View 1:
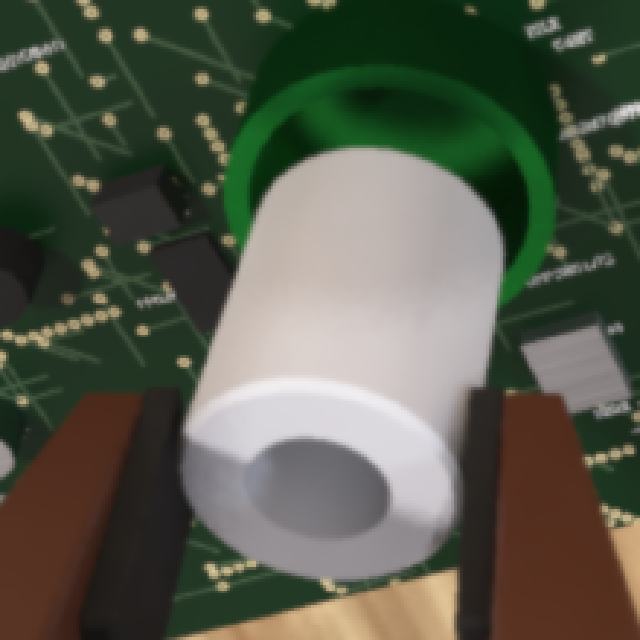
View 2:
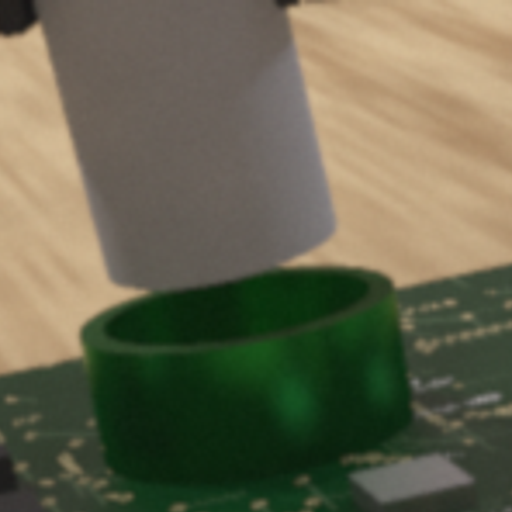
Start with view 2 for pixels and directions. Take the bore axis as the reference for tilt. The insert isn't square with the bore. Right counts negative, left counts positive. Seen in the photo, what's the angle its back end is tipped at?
4°
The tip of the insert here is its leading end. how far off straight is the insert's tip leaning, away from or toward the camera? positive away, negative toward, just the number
+3°
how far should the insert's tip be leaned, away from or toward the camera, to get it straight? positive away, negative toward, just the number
-3°
